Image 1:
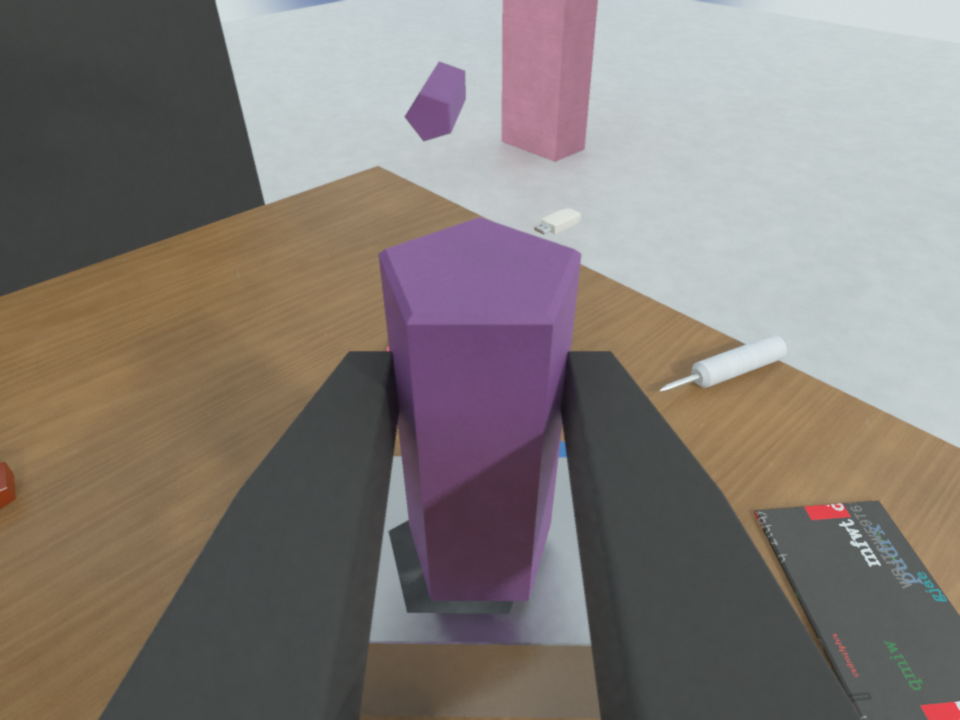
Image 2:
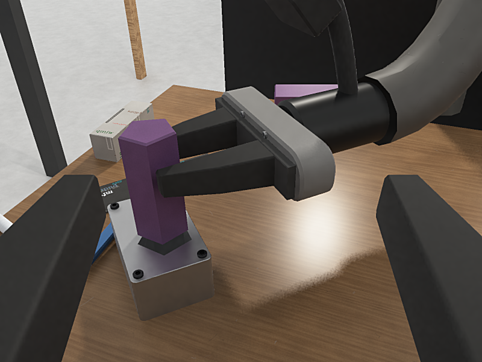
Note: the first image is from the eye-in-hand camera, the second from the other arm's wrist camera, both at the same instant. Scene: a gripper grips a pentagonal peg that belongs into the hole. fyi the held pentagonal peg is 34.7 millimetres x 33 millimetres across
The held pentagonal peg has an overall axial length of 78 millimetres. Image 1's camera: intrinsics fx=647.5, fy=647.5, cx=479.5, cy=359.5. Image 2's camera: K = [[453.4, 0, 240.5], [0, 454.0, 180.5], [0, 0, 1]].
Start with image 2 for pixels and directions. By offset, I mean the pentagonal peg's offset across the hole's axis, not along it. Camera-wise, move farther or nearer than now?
Nearer
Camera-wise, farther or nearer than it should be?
Farther
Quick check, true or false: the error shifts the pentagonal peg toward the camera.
False
